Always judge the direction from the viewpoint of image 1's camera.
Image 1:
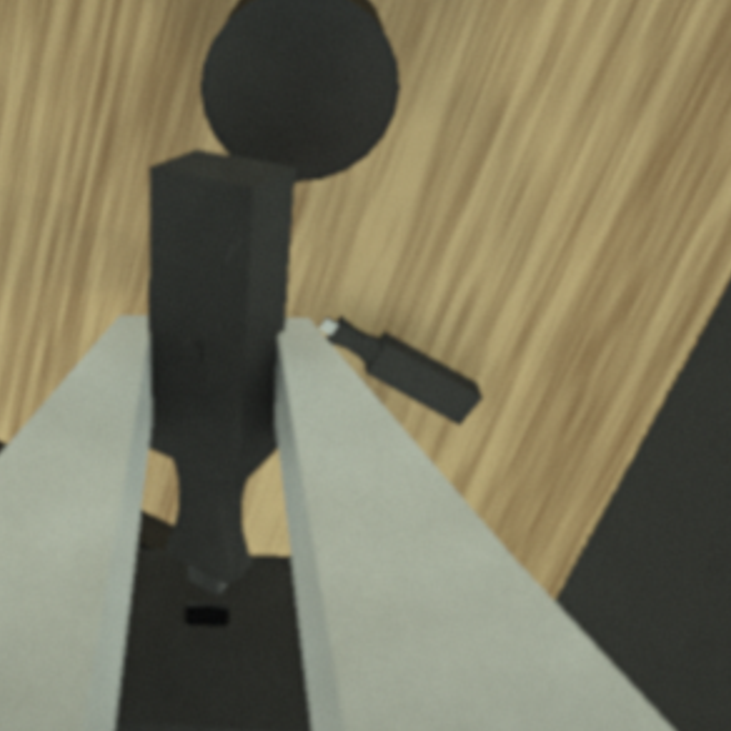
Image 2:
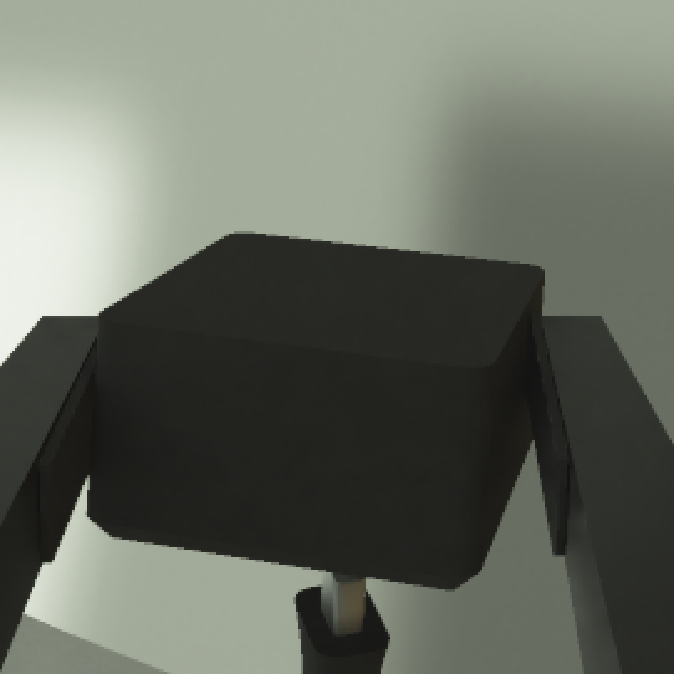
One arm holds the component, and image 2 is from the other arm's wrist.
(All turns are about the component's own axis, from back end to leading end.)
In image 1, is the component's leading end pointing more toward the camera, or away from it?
away

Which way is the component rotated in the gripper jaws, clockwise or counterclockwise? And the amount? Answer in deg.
clockwise, 32 degrees

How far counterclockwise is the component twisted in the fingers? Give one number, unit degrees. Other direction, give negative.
-32
